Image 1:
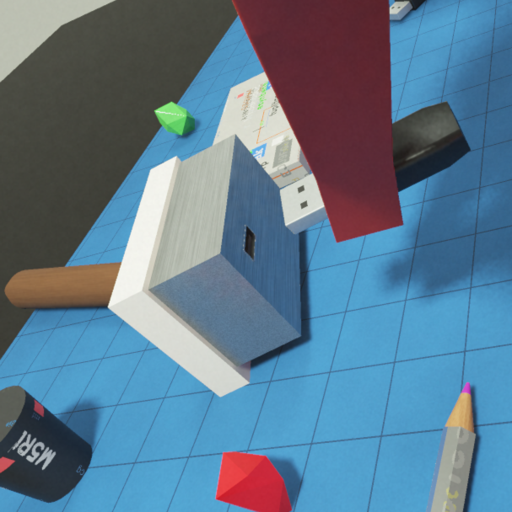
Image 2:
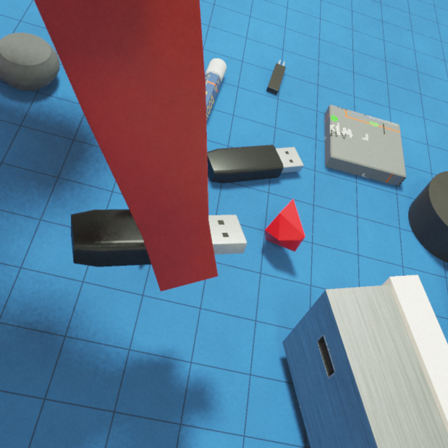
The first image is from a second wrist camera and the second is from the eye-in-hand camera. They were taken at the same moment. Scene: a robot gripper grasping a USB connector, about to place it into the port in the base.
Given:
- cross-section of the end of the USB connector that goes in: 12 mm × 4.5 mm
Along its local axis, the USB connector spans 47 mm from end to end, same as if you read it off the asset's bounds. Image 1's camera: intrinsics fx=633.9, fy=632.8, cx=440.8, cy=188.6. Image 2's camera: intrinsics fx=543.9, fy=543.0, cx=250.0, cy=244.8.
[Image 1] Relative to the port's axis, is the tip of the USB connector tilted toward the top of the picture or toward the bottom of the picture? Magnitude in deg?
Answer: 0.0°
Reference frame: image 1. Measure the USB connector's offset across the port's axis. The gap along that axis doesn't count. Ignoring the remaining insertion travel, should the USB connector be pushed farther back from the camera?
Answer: Yes.
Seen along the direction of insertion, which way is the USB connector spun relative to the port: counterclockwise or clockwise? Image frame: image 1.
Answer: It's spun counterclockwise.
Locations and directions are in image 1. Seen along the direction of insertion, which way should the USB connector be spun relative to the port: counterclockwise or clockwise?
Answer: It should be spun clockwise.
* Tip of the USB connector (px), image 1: [287, 212]
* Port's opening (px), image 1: [249, 242]
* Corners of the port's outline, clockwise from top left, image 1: [246, 225], [255, 235], [253, 260], [244, 250]
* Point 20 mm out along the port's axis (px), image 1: [306, 214]
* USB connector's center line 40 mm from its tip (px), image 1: [433, 138]
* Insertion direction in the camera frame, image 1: [-0.89, 0.44, 0.10]
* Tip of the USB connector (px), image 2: [240, 233]
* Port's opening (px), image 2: [325, 356]
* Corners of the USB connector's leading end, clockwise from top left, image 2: [236, 214], [247, 242], [244, 253], [233, 225]
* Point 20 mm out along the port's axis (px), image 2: [267, 363]
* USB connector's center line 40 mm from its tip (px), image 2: [99, 237]
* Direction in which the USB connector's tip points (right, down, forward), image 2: [0.93, -0.03, 0.36]
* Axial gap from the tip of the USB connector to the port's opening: 28.6 mm
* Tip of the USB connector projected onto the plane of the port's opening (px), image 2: [326, 231]
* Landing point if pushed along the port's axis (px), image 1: [187, 262]
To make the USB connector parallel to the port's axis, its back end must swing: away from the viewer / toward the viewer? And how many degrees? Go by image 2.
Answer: 0.0°
